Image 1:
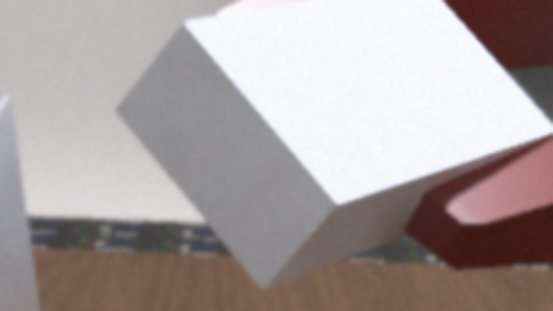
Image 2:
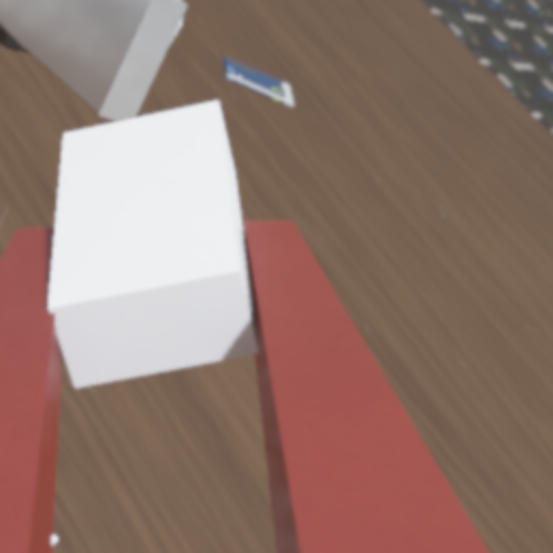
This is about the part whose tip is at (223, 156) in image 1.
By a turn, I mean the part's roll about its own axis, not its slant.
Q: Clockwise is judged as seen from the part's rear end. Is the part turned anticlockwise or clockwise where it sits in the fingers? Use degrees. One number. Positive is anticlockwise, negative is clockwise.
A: 12

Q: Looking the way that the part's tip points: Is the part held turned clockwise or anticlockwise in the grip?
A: anticlockwise

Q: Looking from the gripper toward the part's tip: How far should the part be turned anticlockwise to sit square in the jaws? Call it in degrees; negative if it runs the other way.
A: -12

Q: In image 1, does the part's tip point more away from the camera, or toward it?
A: toward

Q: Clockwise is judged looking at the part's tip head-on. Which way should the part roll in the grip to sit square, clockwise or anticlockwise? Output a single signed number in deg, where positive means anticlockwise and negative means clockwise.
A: 12
